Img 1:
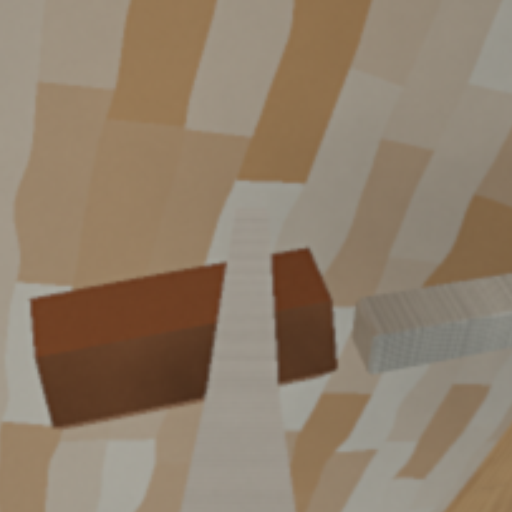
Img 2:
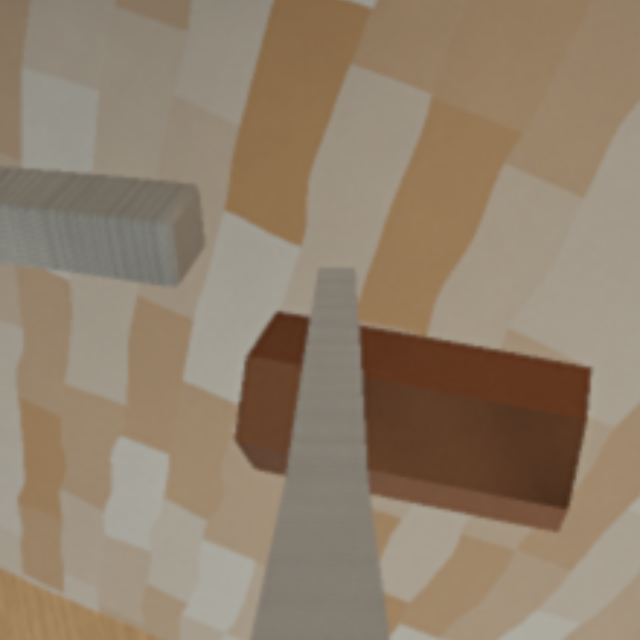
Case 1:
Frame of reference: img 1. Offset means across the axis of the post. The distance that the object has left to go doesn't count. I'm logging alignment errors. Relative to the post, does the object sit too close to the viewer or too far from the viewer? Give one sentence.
It sits too close to the viewer.

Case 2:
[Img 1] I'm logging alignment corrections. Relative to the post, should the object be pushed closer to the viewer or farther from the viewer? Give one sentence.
It should be pushed farther from the viewer.

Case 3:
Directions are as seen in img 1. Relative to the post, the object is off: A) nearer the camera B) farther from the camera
A

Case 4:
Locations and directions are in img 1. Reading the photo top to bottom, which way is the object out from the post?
Toward the top

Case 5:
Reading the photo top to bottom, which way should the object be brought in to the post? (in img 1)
Toward the bottom
